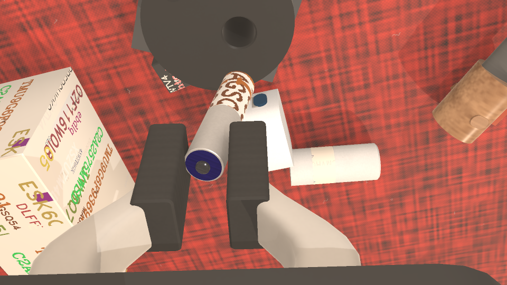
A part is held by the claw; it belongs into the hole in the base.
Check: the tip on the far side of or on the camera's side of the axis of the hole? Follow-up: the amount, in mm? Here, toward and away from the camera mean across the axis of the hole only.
9 mm to the far side

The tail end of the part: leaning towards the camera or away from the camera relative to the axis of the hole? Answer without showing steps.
towards

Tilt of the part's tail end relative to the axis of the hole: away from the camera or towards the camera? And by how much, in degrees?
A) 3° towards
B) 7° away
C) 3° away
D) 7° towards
A

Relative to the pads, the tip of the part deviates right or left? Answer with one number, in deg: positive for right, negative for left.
+11

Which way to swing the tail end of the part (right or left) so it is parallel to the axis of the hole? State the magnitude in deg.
11° right
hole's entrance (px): [238, 32]
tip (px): [238, 84]
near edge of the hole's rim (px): [239, 17]
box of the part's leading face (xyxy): [223, 70, 254, 98]
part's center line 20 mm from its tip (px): [224, 116]
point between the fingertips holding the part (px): [210, 147]
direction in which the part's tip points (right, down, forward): [0.18, -0.56, 0.81]

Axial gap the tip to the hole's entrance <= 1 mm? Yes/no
no
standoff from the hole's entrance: 19 mm
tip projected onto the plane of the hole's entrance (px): [239, 57]
